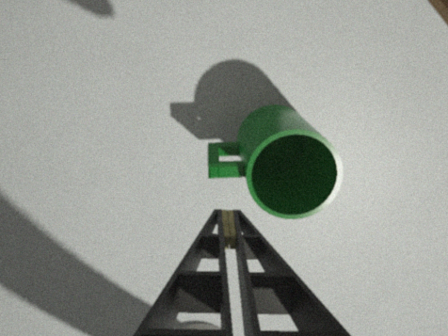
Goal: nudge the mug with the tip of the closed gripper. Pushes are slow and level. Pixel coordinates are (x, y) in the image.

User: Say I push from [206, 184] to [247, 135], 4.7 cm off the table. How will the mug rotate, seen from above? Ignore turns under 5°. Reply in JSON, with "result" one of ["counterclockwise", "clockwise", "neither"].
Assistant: {"result": "clockwise"}
